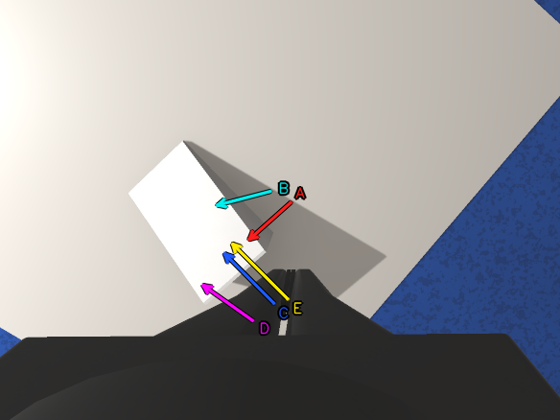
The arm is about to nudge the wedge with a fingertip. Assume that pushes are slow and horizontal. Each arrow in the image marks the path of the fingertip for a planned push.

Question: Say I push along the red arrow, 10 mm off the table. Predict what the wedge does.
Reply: It slides, and turns clockwise by about 20° (seen from above).
